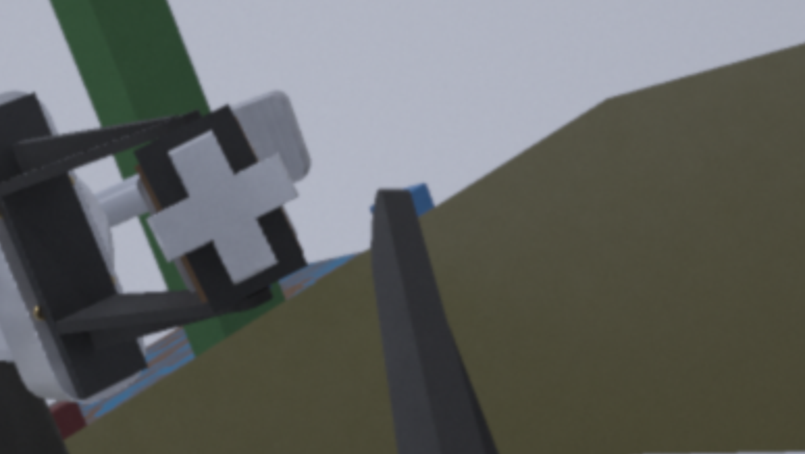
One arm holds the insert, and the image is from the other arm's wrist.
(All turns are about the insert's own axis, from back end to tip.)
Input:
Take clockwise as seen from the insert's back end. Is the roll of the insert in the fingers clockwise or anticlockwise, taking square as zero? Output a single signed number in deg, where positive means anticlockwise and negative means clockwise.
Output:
-4.7

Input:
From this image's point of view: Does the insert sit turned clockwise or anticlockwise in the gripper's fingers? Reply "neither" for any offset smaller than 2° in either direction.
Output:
anticlockwise

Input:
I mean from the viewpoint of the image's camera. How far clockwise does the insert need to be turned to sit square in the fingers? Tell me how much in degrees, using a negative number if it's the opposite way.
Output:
4.7

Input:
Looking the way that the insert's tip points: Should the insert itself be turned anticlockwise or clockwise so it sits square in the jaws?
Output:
anticlockwise
